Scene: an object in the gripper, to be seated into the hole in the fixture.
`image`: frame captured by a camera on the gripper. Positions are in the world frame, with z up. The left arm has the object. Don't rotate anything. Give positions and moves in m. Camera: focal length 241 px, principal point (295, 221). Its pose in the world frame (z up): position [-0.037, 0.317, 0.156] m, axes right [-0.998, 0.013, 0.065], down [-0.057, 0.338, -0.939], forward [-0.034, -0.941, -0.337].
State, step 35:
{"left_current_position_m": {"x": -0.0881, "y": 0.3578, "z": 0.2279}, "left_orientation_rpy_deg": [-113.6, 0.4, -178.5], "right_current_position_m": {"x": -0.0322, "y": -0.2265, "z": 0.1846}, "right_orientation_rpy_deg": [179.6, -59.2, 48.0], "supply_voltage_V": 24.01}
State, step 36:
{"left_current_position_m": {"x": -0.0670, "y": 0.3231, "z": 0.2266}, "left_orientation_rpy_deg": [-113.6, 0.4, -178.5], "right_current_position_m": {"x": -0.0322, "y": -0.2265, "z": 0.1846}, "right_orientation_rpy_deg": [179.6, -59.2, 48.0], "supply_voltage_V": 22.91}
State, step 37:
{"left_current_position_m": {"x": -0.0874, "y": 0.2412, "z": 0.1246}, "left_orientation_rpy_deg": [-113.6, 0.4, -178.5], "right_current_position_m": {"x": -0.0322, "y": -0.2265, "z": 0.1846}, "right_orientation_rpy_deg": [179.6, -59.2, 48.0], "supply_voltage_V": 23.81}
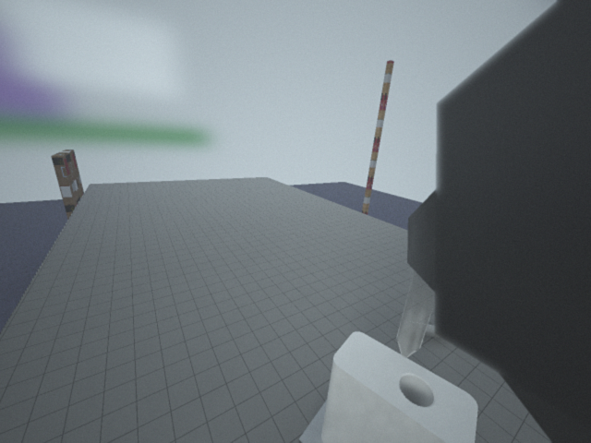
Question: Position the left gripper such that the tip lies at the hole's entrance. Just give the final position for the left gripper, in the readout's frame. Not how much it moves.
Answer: {"x": -0.0869, "y": 0.2538, "z": 0.1224}
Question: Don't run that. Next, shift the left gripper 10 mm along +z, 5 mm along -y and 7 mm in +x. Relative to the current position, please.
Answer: {"x": 0.0070, "y": -0.0050, "z": 0.0100}
